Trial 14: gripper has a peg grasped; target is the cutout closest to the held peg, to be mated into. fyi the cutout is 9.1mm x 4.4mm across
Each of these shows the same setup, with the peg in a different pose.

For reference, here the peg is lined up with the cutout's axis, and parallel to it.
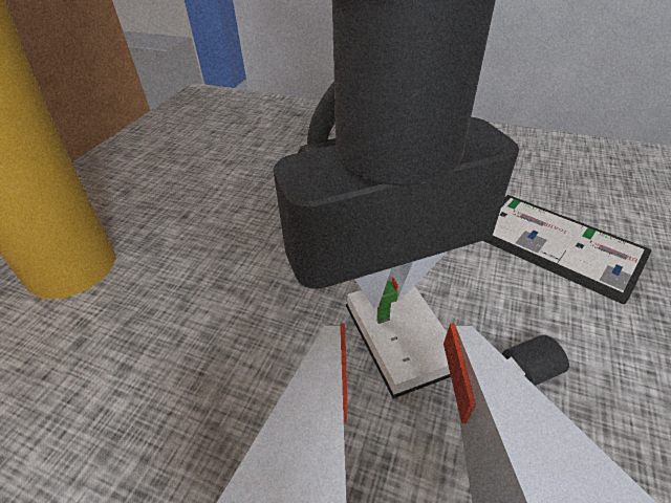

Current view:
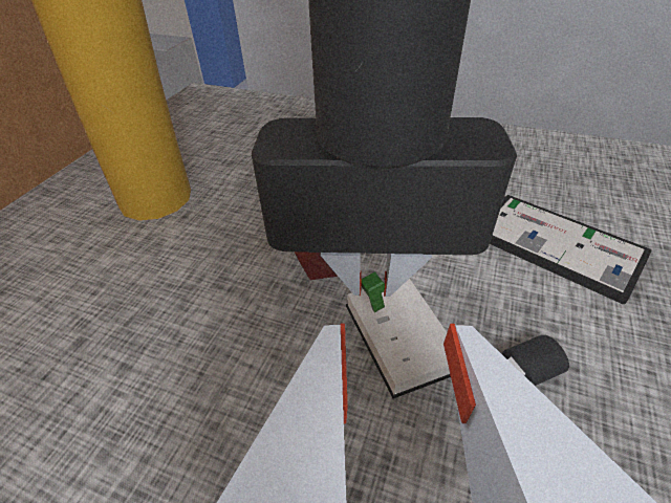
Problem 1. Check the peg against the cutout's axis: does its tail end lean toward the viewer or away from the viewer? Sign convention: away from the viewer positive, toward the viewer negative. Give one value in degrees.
-6

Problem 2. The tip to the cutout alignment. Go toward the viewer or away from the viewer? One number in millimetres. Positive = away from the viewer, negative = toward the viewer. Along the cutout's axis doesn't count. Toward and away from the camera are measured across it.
-1
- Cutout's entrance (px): x=383, y=319
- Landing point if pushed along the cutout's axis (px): x=377, y=318
